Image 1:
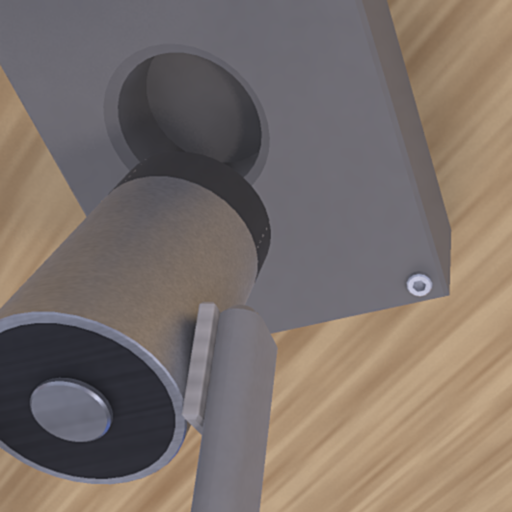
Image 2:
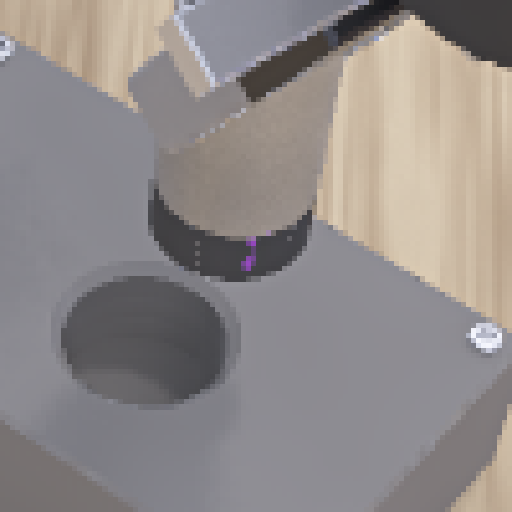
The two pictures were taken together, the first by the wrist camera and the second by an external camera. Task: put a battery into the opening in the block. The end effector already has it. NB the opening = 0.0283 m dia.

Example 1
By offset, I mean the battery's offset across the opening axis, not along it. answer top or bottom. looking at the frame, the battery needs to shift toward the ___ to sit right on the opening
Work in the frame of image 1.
top
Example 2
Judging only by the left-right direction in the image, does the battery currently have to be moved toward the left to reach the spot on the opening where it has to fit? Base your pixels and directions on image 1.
Yes
